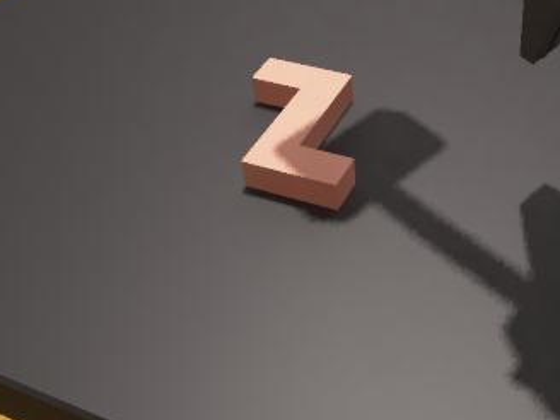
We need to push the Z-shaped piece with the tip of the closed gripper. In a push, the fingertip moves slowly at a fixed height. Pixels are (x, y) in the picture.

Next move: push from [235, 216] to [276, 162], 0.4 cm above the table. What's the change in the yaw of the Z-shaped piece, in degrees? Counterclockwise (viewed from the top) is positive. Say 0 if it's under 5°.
0

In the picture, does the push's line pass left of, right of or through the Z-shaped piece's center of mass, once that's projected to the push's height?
Through it

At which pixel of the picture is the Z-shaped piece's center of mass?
[301, 127]
